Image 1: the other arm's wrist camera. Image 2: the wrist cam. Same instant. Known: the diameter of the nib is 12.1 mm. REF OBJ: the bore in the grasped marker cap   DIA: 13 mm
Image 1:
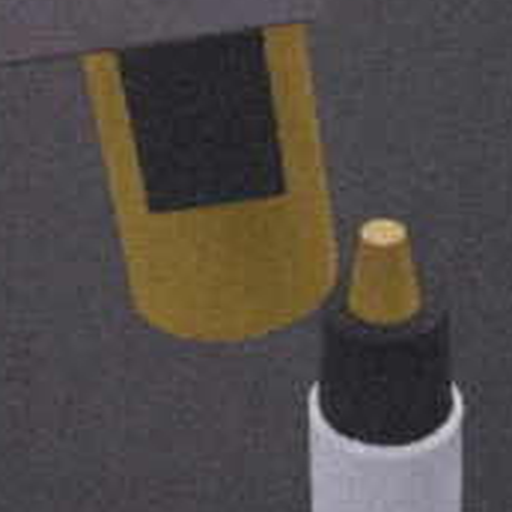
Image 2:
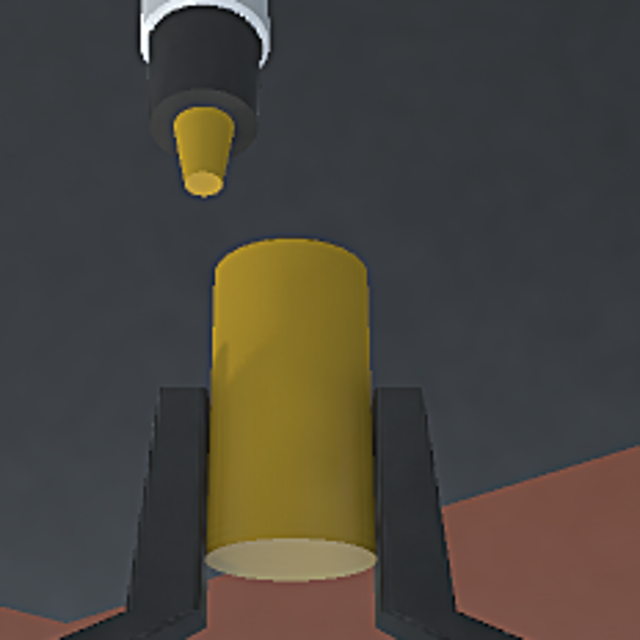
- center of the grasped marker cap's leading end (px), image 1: (235, 279)
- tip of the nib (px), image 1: (383, 232)
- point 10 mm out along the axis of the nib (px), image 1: (382, 131)
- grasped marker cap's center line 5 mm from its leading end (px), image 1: (226, 227)
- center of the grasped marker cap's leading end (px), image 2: (290, 275)
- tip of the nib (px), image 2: (203, 184)
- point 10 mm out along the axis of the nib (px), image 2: (202, 268)
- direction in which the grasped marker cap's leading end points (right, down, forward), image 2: [0.00, -0.91, 0.41]
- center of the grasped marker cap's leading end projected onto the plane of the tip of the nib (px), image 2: (290, 257)
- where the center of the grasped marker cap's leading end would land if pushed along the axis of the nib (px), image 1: (236, 303)

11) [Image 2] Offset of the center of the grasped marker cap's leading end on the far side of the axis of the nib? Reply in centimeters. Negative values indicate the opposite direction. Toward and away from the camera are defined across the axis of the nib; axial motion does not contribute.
1.2

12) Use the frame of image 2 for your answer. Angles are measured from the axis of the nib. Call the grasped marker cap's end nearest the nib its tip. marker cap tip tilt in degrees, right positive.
2

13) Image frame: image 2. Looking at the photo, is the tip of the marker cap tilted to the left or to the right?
To the right.

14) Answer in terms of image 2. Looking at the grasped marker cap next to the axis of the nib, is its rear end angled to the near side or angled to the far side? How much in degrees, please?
5 deg to the far side

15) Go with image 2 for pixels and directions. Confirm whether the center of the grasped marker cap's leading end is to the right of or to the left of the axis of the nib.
right

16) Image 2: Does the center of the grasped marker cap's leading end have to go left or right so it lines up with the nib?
left
